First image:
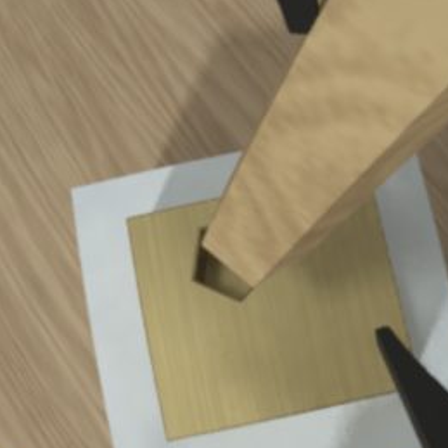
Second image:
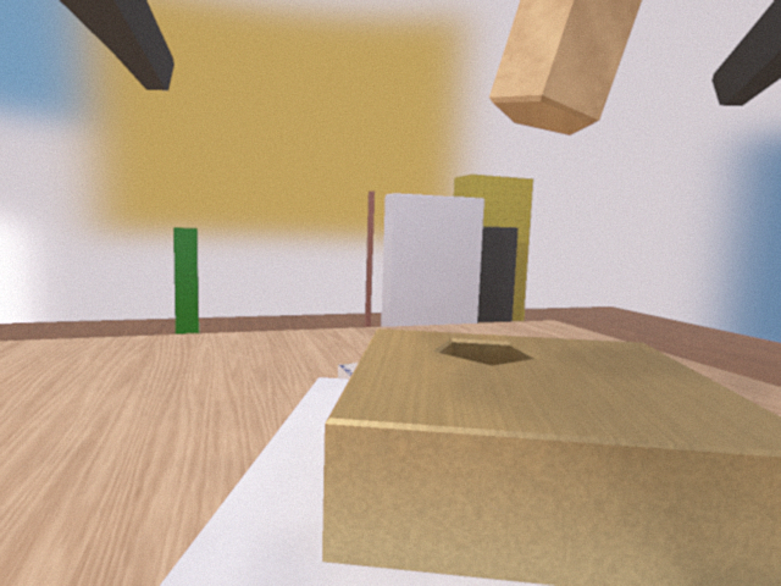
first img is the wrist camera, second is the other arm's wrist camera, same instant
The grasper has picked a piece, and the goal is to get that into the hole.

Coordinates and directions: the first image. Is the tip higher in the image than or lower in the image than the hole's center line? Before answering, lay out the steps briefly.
Tip at [254, 234], hole at [231, 257]
Gap along the axis ≈ 65.4 mm
Pushed straight in, it lands at [263, 279]
Its miss has a component of 21.1 px toward the bottom of the picture
Scale that way ≈ 2.77 px/mm
Offset = 21.1 / 2.77 = 7.6 mm
=> lower
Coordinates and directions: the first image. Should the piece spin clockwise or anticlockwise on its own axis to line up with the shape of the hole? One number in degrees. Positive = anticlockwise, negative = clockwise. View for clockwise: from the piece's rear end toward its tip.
14
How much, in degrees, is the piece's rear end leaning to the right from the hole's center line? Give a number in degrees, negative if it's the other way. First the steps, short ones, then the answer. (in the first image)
Tip at [254, 234]
50 mm back along its center line: [308, 159]
If it were straight, that would be at [242, 170]
The difference has a component of 65.7 px to the right
At about 5.17 px/mm, that's 65.7 / 5.17 = 12.7 mm
Its rear end leans asin(12.7 / 50) = 15° that way, so its tip points to the left
=> 15
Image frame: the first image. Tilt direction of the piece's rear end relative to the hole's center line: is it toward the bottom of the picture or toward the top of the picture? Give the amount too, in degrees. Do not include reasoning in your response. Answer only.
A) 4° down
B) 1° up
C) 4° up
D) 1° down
C
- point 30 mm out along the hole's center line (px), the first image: [224, 237]
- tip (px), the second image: [541, 118]
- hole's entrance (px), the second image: [485, 350]
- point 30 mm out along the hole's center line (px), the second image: [491, 250]
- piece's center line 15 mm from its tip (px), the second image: [560, 60]
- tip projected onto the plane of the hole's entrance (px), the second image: [524, 361]
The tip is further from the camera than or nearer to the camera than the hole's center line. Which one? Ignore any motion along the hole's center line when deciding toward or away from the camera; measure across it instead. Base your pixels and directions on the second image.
nearer
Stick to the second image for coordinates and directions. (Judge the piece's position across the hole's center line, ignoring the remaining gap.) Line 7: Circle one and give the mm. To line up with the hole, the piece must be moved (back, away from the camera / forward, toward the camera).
Back, away from the camera, 8.3 mm
